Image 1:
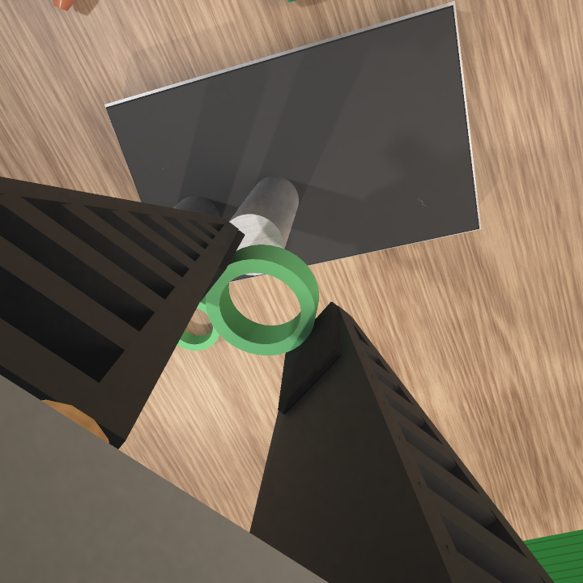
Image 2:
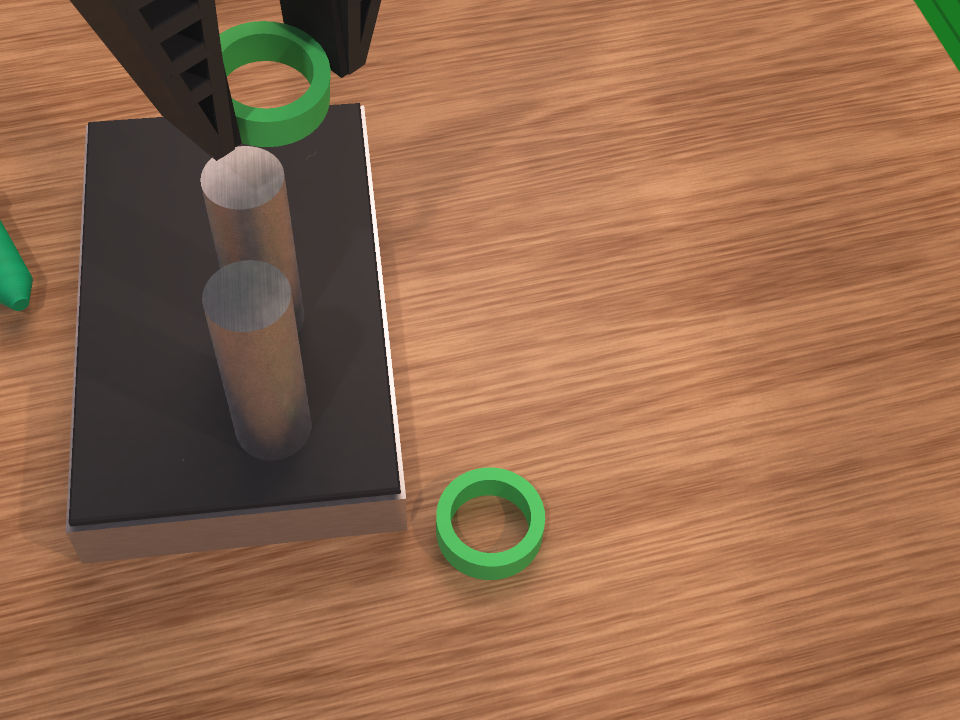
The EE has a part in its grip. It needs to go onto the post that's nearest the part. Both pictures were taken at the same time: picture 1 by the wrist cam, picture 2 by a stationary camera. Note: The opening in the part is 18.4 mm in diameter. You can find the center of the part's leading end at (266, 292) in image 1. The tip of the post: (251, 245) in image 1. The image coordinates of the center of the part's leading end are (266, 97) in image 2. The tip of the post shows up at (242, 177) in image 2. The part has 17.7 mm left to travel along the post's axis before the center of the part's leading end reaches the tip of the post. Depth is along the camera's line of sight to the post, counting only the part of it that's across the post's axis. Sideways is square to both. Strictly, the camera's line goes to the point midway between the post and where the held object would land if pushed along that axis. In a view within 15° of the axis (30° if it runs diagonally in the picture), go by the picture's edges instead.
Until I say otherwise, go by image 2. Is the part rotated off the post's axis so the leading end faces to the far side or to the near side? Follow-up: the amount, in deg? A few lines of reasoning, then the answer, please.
If it were straight, the part would be seen about 44° from end-on
It's seen about 39° from end-on
Its rear end leans 44 - 39 = 5° to the near side, so its leading end points to the far side
Final answer: Far side, 5 deg
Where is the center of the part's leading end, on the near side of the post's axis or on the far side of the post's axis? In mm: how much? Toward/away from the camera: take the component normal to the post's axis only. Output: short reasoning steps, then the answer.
Image 2: leading end at (266, 97), post at (242, 177)
Image 1: leading end at (266, 292), post at (251, 245)
Let g be the gap along the axis, d the offset away from image 2's camera, and s the offset to the right in image 2
s ≈ 7.3 mm
In image 2 it looks 14.7 mm out along the axis: 0.66 g + 0.75 d - 0.02 s = 14.7
In image 1 it looks 8.2 mm out along the axis: 0.36 g - 0.68 d + 0.64 s = 8.2
Solving: g = 17.7 mm, d = 4.2 mm
Final answer: Far side, 4.2 mm
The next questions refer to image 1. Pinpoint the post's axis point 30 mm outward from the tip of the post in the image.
(228, 291)
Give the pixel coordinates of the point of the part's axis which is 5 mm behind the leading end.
(262, 303)
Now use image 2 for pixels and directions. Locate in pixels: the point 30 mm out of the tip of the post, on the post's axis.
(223, 71)
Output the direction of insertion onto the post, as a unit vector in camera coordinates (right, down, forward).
[-0.03, 0.55, 0.84]
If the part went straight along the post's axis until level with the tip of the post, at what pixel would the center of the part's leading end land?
(275, 157)
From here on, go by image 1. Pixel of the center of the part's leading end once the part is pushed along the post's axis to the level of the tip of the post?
(275, 265)
